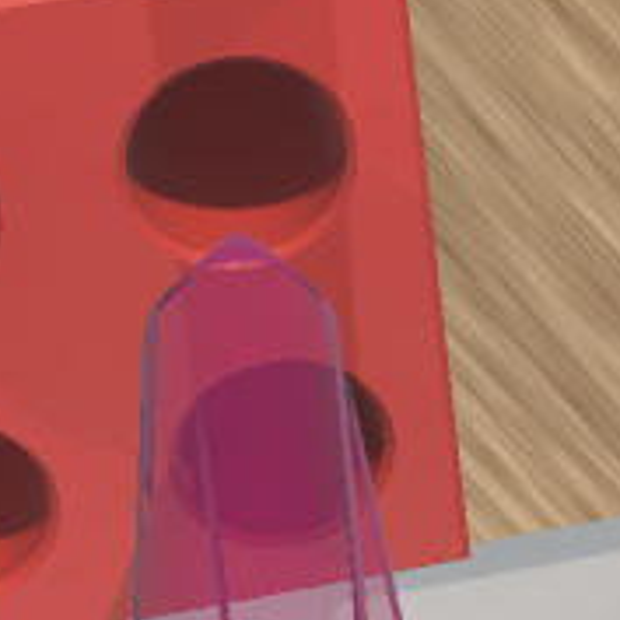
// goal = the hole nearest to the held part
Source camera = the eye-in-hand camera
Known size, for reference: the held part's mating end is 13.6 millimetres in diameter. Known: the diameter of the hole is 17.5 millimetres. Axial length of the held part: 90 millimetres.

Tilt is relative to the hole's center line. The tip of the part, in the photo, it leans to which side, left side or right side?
right

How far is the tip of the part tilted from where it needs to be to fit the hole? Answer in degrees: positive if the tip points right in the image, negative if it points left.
+4°

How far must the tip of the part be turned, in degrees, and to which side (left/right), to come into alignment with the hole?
4 degrees, left

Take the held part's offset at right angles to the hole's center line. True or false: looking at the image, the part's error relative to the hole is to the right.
False
